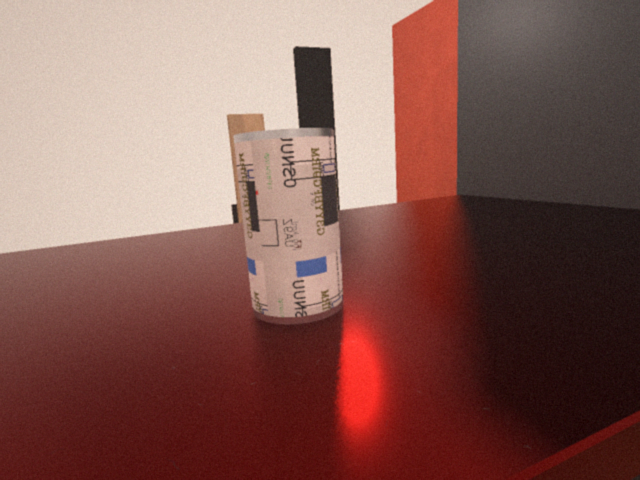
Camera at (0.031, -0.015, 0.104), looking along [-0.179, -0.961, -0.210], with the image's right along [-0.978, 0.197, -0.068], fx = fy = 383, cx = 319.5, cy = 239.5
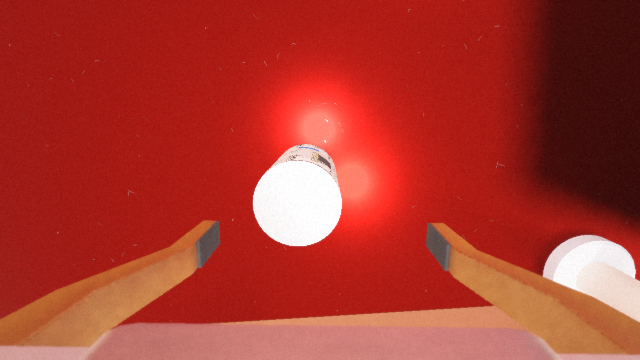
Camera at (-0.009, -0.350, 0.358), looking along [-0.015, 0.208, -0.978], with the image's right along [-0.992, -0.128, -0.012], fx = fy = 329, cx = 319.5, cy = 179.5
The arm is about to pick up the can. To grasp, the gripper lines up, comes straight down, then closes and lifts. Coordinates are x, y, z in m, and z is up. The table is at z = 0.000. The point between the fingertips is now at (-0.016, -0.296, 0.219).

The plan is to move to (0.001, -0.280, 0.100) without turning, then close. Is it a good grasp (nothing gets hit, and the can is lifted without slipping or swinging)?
Yes

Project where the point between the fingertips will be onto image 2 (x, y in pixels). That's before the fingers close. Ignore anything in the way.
(299, 196)
